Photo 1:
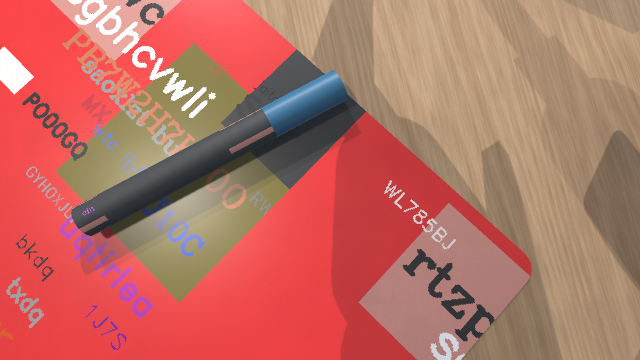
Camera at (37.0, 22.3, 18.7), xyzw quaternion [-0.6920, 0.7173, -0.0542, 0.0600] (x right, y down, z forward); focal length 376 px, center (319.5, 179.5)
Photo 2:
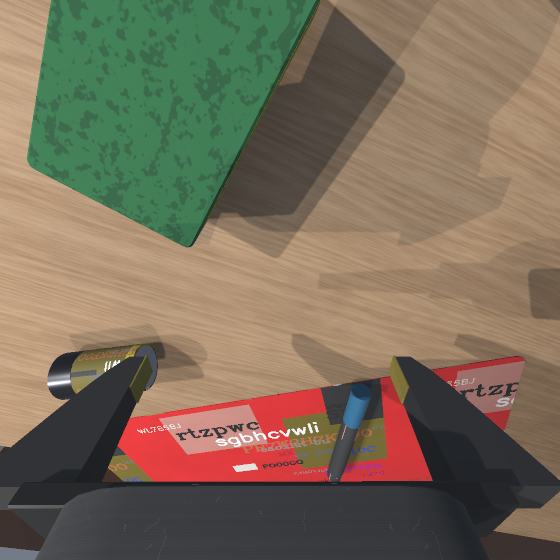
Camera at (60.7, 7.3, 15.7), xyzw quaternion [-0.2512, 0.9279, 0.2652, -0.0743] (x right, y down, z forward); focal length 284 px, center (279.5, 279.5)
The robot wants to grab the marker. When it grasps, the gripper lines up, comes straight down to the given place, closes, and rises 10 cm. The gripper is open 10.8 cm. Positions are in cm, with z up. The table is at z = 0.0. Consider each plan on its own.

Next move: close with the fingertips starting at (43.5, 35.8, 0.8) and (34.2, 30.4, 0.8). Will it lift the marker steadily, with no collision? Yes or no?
Yes

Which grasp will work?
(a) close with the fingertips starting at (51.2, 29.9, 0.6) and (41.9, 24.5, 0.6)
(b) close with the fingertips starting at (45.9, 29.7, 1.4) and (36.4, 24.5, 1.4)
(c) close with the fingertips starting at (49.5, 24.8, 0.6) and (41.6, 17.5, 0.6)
(a)

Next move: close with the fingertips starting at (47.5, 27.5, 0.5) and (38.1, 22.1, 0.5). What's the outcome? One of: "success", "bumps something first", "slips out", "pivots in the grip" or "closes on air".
success

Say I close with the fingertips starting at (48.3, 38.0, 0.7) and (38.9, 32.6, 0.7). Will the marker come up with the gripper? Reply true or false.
false

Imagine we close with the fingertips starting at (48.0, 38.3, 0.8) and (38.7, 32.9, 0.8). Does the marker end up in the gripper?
No

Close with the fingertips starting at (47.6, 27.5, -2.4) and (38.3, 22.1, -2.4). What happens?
A finger hits the table on the way in.
